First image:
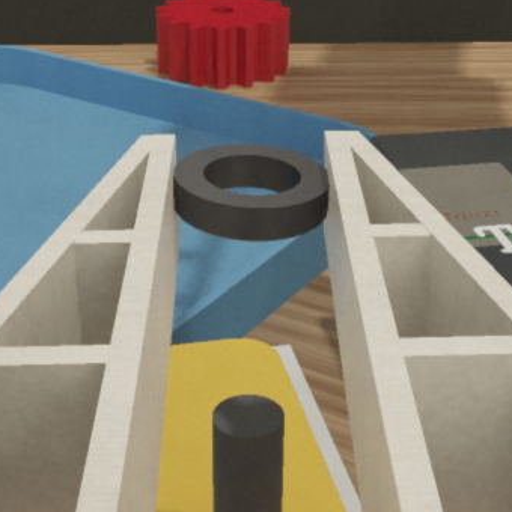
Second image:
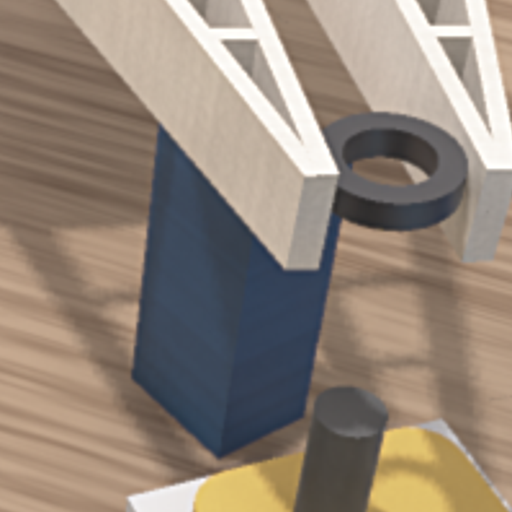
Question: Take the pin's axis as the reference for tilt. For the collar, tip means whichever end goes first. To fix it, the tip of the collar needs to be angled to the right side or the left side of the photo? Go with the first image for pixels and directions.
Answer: It needs to be angled to the right side.
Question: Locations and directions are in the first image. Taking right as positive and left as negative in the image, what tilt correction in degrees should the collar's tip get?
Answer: 3°
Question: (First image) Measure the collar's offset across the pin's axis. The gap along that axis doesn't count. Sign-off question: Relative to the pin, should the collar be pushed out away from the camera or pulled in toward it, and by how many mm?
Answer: Out away from the camera, 3.5 mm
